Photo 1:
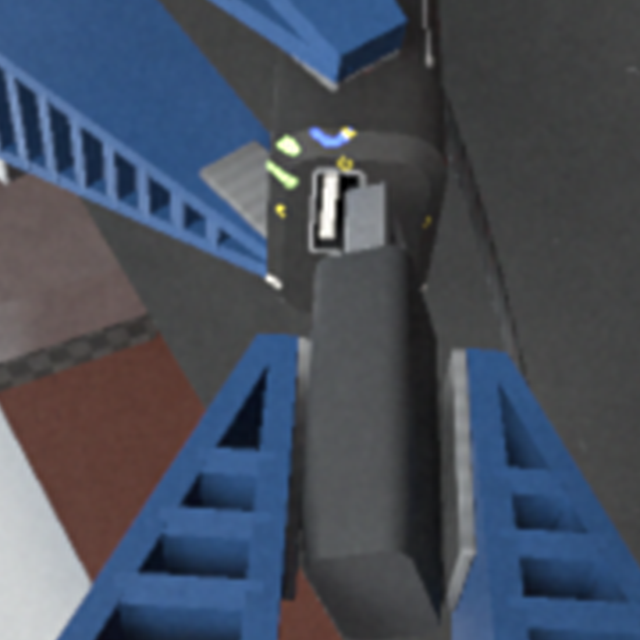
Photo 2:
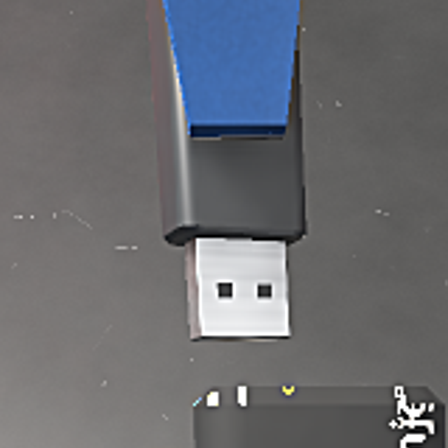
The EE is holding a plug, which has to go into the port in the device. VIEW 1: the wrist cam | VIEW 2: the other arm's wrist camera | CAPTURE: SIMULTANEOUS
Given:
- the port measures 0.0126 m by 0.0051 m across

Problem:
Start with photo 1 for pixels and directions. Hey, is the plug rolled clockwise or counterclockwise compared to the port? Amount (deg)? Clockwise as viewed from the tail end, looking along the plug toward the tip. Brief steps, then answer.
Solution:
Across its tip, its midline runs from (360, 230) to (399, 222)
Matched to the port, that would run from (359, 224) to (399, 227)
So it's rolled about 20° counterclockwise
Answer: Counterclockwise, 20°
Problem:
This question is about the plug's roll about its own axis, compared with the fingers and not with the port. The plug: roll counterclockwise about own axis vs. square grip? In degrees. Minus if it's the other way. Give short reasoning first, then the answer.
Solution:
Across its tip, its midline runs from (360, 230) to (399, 222)
Square in the fingers, that would run from (359, 224) to (399, 227)
So it's rolled about 20° counterclockwise
Answer: 20
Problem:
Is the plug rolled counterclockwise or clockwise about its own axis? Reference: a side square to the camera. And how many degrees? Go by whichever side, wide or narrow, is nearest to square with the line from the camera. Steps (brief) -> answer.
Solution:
Across its tip, its midline runs from (360, 230) to (399, 222)
Square to the camera, that would run from (359, 226) to (399, 226)
So it's rolled about 15° counterclockwise
Answer: Counterclockwise, 15°
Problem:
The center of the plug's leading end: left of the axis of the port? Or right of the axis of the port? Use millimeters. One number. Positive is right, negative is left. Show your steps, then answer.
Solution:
Tip at (379, 226), port at (335, 213)
Gap along the axis ≈ 6.3 mm
Pushed straight in, it lands at (379, 187)
Its miss has a component of 43.3 px right
Scale that way ≈ 8.51 px/mm
Offset = 43.3 / 8.51 = 5.1 mm
Answer: 5.1
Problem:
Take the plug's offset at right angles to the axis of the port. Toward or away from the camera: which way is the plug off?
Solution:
Toward the camera
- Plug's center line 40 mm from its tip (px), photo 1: (375, 526)
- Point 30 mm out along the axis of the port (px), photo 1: (329, 418)
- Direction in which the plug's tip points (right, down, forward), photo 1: [0.02, -0.81, 0.58]
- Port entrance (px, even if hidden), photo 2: (279, 388)
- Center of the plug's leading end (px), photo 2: (240, 339)
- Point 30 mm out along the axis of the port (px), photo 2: (277, 129)
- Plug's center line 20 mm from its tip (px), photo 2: (231, 173)
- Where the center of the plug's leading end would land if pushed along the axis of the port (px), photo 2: (241, 389)
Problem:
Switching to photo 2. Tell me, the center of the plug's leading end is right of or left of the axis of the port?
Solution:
Left
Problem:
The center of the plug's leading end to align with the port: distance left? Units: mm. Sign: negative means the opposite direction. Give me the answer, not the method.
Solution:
-4.8
